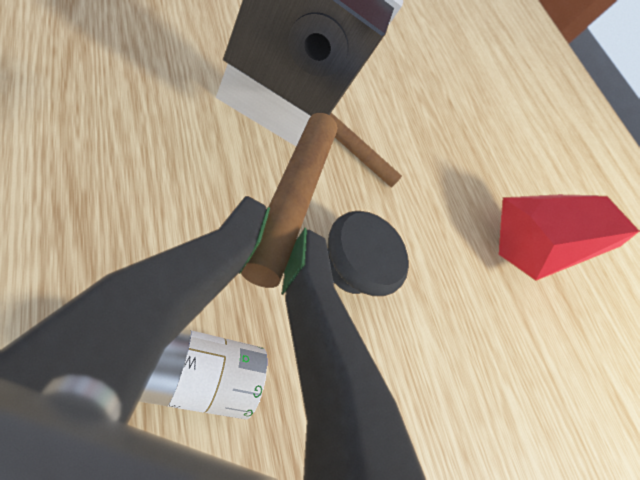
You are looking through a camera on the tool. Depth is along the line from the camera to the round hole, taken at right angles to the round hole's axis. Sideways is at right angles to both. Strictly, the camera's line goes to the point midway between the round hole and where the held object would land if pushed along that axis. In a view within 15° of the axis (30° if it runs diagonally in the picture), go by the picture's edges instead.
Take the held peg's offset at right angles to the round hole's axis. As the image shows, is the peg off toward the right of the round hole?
Yes
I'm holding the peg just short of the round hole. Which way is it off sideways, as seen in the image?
Right.
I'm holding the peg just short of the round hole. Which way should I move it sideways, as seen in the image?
Left.
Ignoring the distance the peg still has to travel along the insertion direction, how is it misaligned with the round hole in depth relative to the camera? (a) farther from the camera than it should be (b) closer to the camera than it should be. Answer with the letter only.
a
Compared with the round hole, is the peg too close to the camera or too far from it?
Too far
